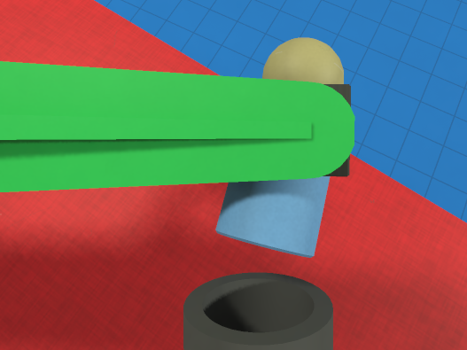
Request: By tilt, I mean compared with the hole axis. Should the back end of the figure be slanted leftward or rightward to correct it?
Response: It should be slanted leftward.
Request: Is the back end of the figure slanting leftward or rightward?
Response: It slants rightward.
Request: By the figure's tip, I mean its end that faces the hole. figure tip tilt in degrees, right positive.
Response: -13.9
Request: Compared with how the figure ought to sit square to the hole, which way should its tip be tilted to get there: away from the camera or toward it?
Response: Away from the camera
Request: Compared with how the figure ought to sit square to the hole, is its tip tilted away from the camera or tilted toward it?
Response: Toward it
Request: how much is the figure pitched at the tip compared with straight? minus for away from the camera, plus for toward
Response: +15.4°
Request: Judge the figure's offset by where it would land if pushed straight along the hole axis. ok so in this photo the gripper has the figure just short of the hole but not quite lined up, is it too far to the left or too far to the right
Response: too far to the right
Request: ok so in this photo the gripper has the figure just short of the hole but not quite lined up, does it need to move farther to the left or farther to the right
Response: farther to the left
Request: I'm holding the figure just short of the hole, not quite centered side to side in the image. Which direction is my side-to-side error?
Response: Rightward.
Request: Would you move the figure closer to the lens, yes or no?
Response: Yes
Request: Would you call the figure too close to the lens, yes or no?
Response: No
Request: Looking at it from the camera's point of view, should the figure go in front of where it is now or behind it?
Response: front
